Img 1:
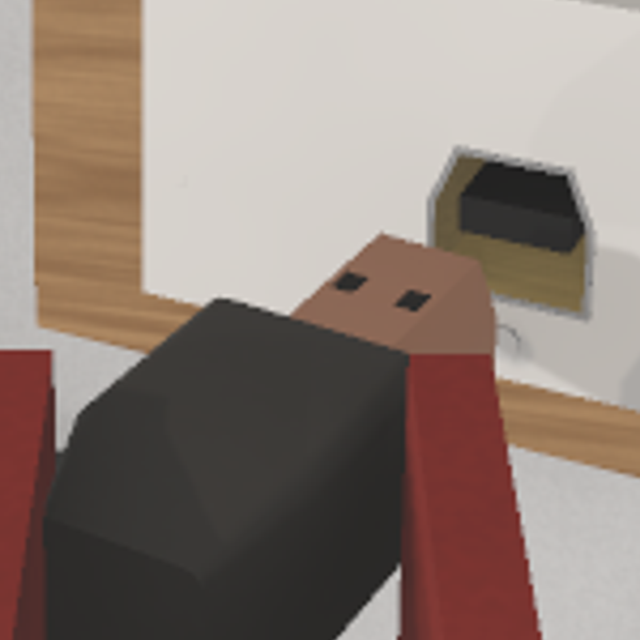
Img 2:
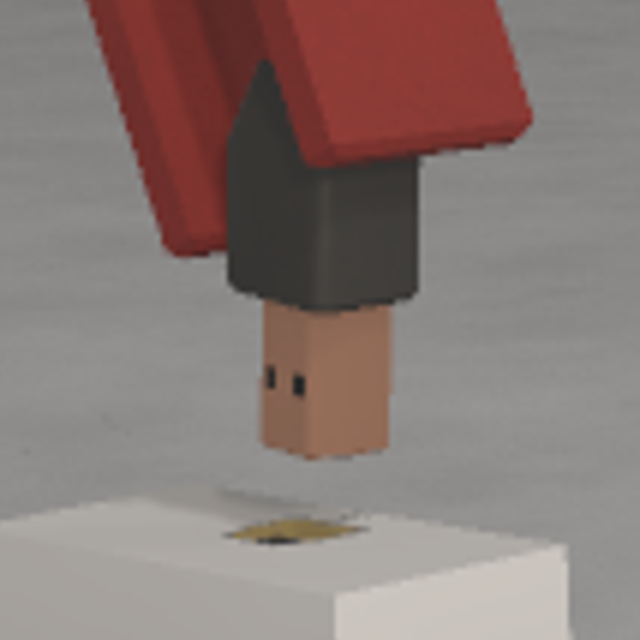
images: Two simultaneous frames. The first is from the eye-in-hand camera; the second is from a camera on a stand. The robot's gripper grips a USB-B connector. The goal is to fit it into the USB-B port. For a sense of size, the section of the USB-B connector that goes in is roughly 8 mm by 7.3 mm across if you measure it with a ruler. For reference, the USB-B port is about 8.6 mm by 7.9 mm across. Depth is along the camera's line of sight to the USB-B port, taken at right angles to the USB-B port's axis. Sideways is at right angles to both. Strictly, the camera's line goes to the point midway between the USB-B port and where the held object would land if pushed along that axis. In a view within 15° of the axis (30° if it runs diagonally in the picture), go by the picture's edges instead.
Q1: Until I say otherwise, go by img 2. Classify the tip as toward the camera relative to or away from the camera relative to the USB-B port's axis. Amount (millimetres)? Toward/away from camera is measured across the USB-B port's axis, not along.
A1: toward, 1 mm
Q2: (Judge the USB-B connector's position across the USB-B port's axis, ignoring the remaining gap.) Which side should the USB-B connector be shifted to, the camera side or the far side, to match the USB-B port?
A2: The far side, 1 mm.
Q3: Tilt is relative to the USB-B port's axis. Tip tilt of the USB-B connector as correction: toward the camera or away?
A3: As correction, the tip should be tilted 5° toward the camera.
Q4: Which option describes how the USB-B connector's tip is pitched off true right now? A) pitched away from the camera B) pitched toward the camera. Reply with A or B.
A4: A
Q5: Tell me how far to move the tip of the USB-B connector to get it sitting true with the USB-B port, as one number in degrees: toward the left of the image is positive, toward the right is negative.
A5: -4°
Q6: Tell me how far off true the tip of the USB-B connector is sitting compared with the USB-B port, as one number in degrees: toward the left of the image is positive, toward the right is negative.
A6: 4°
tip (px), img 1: [428, 307]
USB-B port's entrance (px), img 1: [509, 230]
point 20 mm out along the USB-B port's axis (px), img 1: [375, 414]
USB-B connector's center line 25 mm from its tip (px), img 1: [176, 556]
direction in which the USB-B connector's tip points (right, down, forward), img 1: [0.50, -0.27, 0.83]
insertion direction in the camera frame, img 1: [0.41, -0.28, 0.87]
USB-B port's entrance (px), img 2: [291, 532]
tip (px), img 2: [320, 446]
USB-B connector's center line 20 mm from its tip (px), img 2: [323, 190]
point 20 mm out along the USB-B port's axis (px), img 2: [276, 276]
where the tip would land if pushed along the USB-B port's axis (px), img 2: [325, 532]
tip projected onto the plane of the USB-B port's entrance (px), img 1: [470, 250]
